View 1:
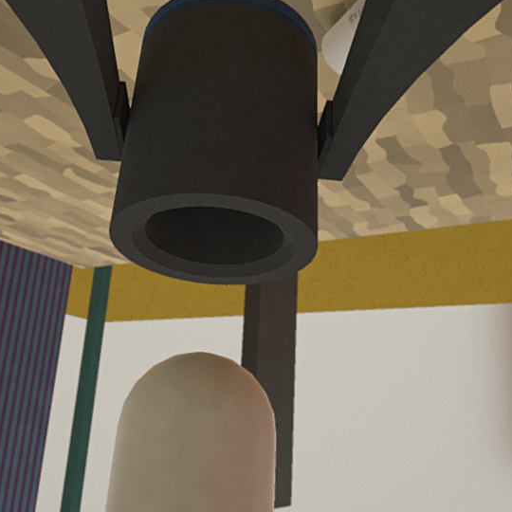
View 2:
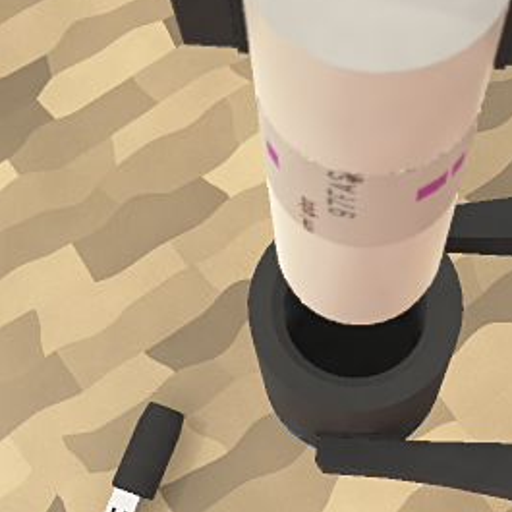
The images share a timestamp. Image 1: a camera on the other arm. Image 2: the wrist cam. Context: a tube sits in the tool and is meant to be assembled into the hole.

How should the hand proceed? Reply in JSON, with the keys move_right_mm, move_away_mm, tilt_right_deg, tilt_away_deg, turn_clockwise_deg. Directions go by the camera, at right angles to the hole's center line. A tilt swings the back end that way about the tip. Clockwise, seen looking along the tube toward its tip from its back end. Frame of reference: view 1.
{"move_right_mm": 0.0, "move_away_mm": 0.1, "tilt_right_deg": 0, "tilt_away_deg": 0, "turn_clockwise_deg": 0}
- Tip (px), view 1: x=203, y=355
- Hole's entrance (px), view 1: x=213, y=246
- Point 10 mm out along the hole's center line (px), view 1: x=208, y=298
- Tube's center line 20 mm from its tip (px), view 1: x=192, y=486
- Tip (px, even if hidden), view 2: x=358, y=267
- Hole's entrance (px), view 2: x=355, y=303
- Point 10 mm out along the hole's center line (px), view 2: x=356, y=286
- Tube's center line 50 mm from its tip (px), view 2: x=366, y=133
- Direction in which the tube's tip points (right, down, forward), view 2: [-0.05, 0.37, 0.93]
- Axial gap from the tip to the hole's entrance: 20.2 mm
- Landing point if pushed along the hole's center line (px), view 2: x=356, y=303
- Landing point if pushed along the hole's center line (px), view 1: x=213, y=246
